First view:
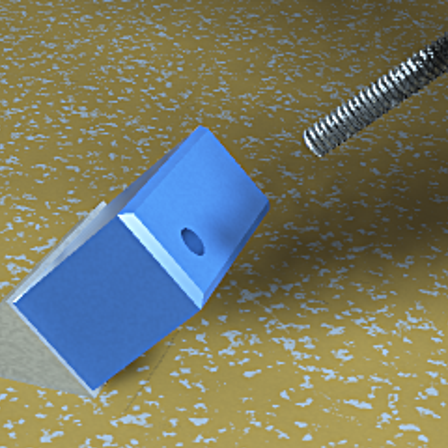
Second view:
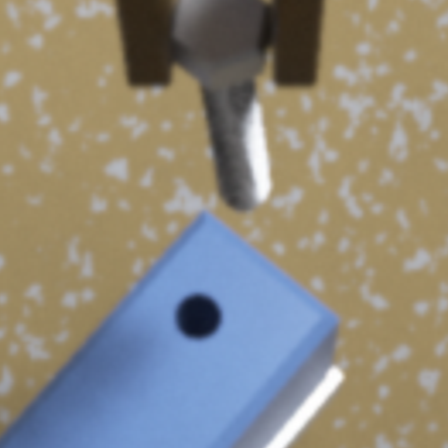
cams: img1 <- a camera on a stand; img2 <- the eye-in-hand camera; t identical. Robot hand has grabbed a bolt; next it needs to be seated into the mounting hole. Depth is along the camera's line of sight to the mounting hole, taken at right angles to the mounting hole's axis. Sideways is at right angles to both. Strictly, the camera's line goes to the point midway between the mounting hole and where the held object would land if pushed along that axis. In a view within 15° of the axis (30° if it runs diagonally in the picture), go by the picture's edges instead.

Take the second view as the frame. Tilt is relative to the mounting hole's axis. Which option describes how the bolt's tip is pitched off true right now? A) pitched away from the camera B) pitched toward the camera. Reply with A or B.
B
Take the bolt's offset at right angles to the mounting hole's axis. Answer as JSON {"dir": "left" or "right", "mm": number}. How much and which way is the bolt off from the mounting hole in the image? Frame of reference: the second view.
{"dir": "right", "mm": 5.2}
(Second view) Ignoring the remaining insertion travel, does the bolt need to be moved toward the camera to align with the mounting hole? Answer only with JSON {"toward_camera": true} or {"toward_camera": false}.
{"toward_camera": true}
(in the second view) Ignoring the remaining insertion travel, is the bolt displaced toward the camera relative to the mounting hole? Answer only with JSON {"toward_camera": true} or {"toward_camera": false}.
{"toward_camera": false}
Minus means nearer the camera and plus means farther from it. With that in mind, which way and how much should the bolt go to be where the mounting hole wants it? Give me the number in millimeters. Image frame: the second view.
-4.2 mm
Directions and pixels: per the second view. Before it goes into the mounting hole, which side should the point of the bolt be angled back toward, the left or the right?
It should be angled back toward the left.
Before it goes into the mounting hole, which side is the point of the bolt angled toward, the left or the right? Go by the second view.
It's angled toward the right.
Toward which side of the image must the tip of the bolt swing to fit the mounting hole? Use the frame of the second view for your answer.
Left
